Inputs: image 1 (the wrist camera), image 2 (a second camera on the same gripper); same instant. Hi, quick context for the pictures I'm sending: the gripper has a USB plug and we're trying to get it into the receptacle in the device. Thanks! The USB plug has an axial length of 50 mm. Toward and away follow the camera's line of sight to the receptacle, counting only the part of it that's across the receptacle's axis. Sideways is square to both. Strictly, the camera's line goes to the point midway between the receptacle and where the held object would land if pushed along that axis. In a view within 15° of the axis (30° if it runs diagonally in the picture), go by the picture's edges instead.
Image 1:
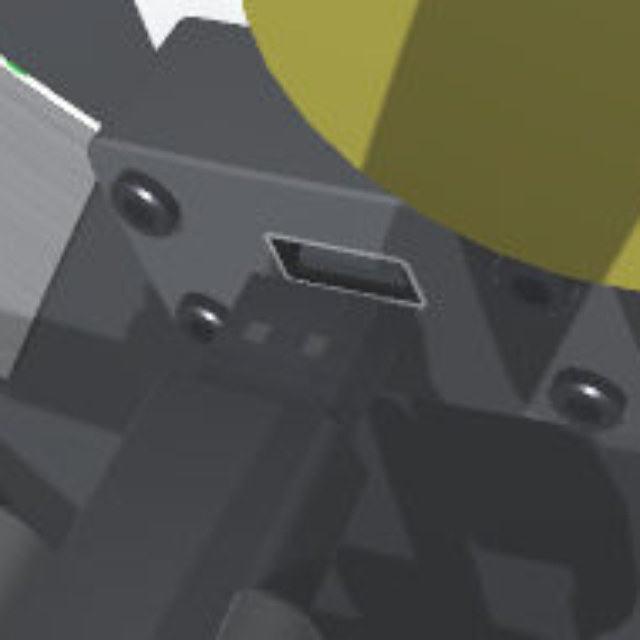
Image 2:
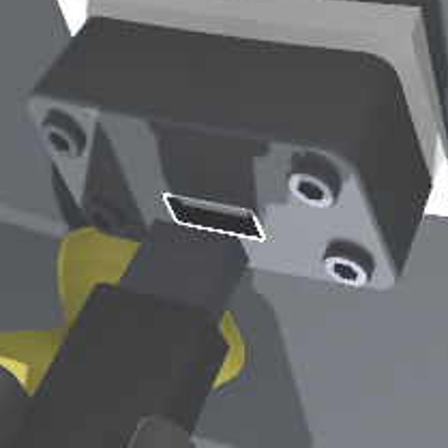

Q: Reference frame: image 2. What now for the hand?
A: It's lined up and straight, so guide it straight in.

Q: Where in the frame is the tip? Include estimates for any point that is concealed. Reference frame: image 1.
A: (326, 303)

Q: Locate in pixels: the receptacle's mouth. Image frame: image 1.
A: (344, 270)

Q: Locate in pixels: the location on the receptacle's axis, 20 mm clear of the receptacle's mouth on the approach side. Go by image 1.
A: (241, 468)

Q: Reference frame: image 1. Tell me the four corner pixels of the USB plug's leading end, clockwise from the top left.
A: (251, 269), (384, 297), (404, 337), (272, 309)

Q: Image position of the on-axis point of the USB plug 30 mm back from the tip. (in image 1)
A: (166, 620)

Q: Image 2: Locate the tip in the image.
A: (201, 238)

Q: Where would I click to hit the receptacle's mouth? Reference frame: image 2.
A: (213, 217)

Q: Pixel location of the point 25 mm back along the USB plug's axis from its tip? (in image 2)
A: (118, 403)

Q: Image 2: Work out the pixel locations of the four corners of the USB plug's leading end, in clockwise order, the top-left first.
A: (153, 217), (238, 234), (251, 259), (167, 242)

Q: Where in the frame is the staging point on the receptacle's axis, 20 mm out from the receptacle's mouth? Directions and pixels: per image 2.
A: (148, 343)

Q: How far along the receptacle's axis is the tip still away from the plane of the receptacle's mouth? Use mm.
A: 4 mm

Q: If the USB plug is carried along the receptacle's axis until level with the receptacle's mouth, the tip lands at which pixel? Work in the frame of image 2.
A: (213, 217)

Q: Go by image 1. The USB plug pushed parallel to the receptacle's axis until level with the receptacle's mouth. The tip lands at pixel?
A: (344, 270)

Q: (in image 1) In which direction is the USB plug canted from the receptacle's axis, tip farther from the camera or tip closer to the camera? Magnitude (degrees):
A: 0°
